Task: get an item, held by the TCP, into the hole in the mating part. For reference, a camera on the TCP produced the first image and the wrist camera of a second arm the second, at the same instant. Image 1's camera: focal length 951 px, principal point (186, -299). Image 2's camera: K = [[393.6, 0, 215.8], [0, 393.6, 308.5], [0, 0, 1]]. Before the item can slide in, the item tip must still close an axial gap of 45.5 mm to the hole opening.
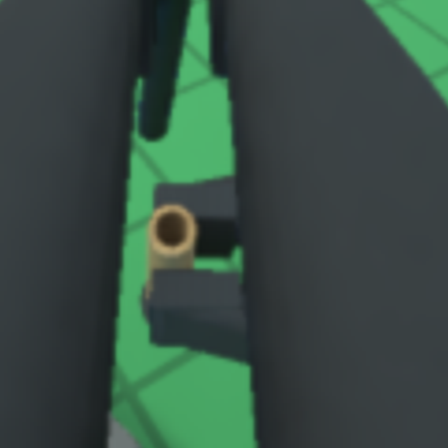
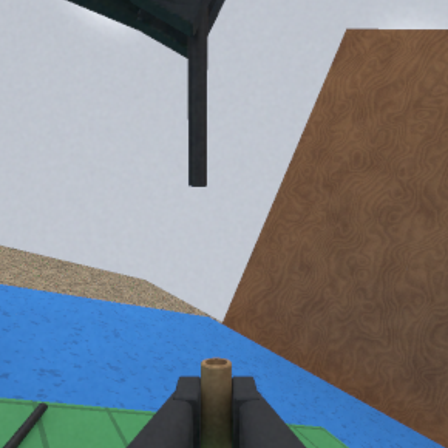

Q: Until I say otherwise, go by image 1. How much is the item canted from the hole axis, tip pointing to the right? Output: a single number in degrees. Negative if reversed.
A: -5

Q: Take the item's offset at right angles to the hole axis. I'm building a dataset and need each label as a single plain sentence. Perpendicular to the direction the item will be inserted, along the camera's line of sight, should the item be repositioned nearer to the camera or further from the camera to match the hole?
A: It should be repositioned further from the camera.

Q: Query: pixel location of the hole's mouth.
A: (172, 229)

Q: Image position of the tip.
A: (152, 125)

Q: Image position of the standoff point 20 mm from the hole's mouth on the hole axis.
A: (173, 175)

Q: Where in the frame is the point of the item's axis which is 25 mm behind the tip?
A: (169, 24)

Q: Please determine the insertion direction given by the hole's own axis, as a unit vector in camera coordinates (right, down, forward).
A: [-0.02, 0.78, 0.63]

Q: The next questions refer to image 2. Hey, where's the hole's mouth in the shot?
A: (216, 362)

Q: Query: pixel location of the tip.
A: (197, 186)

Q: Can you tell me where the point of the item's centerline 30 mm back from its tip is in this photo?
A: (197, 52)

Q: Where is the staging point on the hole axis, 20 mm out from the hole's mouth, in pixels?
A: (216, 287)

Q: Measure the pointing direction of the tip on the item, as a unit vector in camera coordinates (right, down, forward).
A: [-0.01, 0.97, 0.25]

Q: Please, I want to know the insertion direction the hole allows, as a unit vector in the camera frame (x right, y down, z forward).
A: [0.00, 0.98, 0.18]

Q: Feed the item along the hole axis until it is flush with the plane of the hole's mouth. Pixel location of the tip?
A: (198, 358)

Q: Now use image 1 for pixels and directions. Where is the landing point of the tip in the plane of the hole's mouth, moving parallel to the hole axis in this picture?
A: (152, 258)

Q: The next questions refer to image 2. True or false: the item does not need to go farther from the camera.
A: True

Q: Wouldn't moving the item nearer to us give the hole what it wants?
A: Yes
